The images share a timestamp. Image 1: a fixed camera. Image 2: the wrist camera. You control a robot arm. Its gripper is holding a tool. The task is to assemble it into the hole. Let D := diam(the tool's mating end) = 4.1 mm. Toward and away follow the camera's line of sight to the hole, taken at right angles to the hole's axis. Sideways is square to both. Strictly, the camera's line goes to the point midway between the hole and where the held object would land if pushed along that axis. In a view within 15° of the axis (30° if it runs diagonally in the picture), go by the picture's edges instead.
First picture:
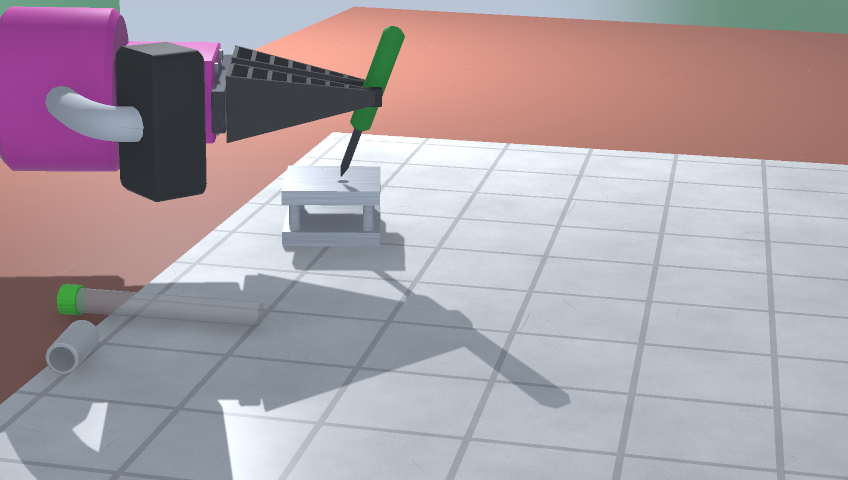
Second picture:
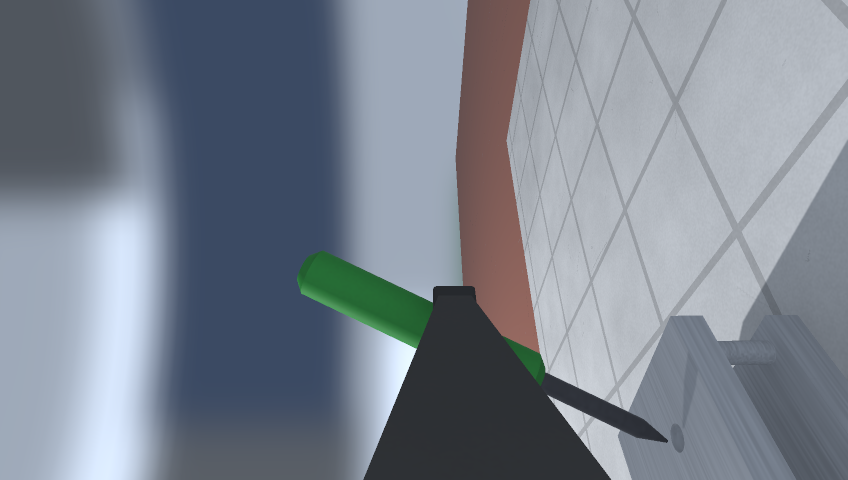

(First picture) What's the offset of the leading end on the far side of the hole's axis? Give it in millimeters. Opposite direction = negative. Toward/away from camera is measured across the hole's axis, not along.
-0.5
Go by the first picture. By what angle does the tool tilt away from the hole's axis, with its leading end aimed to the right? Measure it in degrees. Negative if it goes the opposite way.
-17
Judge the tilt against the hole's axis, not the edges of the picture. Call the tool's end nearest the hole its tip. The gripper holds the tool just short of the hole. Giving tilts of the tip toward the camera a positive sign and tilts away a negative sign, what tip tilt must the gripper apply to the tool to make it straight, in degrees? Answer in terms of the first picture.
+19°
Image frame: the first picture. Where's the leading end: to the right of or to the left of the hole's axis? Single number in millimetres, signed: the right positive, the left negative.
-1.1
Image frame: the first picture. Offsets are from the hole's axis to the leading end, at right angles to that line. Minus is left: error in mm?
-1.1 mm
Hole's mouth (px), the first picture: (343, 181)
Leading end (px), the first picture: (340, 176)
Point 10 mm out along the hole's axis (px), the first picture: (343, 161)
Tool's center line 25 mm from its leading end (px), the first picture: (356, 133)
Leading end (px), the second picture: (667, 441)
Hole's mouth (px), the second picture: (677, 437)
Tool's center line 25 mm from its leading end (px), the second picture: (554, 387)
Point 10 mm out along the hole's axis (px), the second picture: (628, 438)
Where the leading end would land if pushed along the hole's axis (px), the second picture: (680, 441)
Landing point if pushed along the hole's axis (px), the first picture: (340, 181)
